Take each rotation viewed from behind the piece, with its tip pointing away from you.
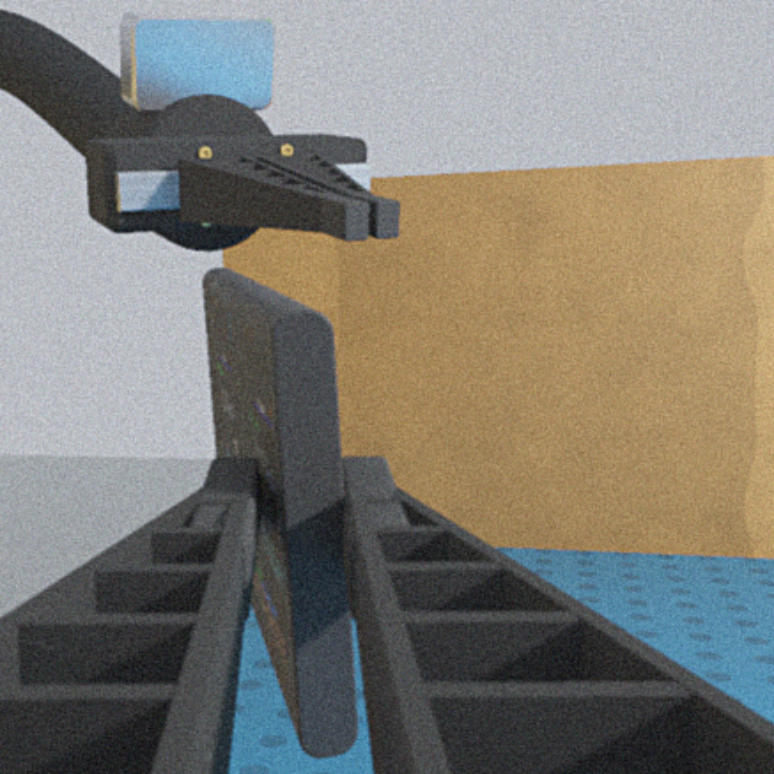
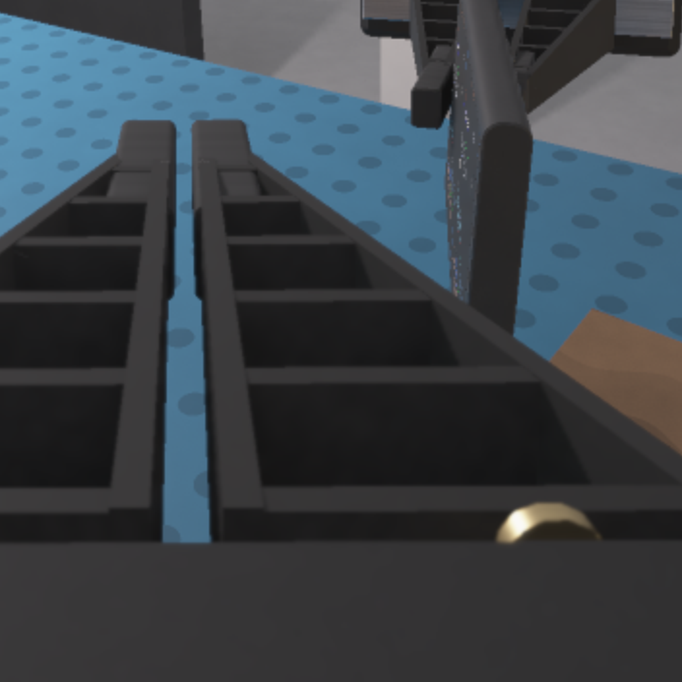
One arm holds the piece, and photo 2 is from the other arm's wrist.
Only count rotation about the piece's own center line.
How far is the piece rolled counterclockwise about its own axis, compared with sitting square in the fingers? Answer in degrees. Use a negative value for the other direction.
+3
